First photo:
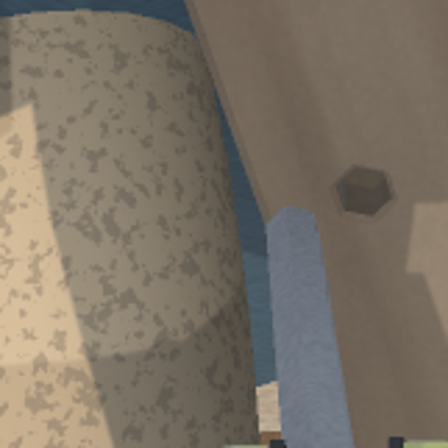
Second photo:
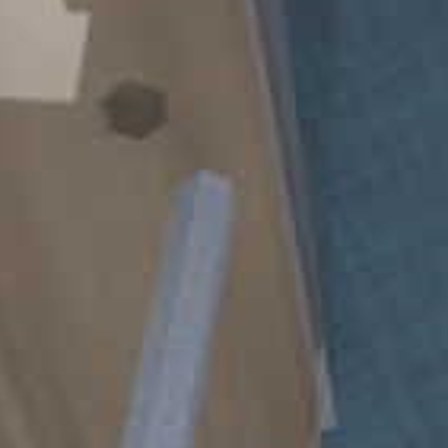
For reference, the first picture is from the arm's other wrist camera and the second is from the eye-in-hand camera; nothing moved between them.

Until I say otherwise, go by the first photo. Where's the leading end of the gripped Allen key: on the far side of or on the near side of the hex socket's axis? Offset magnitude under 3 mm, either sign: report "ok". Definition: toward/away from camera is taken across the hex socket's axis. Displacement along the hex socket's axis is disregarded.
ok
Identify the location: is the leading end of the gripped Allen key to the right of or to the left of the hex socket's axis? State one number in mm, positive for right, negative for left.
-6
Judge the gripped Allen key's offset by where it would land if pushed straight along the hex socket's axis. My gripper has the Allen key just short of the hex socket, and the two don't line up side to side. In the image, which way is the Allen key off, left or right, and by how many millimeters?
Left, 6 mm
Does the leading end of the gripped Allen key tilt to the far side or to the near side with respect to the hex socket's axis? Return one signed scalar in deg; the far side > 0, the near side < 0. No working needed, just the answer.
7
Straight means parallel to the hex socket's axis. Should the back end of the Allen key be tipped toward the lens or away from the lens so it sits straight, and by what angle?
Away from the lens, 7°
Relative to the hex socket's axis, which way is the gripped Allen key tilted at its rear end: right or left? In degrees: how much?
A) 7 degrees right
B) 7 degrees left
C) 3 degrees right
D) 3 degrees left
A
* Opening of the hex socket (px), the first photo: (363, 194)
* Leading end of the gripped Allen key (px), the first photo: (292, 229)
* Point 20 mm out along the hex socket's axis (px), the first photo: (356, 311)
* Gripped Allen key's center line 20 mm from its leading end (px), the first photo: (305, 334)
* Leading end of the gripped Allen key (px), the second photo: (207, 192)
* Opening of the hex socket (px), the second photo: (134, 115)
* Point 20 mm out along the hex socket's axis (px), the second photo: (127, 260)
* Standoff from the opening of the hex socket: 9 mm
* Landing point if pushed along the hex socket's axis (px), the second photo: (206, 132)
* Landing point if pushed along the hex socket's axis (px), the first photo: (299, 183)
